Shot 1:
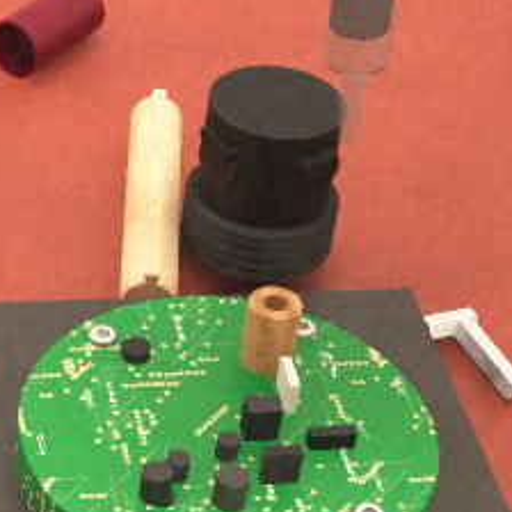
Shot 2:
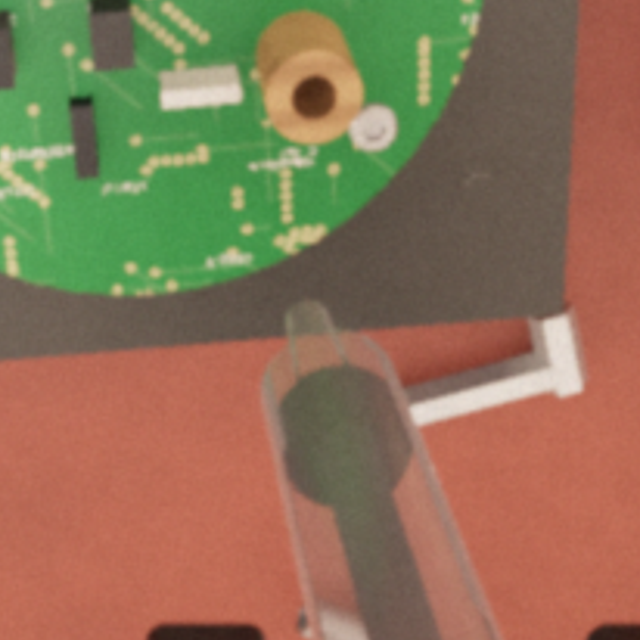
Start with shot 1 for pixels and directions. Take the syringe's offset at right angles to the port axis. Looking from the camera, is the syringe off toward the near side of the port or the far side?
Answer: Near side

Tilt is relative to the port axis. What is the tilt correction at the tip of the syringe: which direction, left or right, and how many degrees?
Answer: Left, 5°

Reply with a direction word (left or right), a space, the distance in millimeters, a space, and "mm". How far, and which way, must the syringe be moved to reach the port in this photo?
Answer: left 9.0 mm

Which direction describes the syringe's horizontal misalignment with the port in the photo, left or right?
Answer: Right
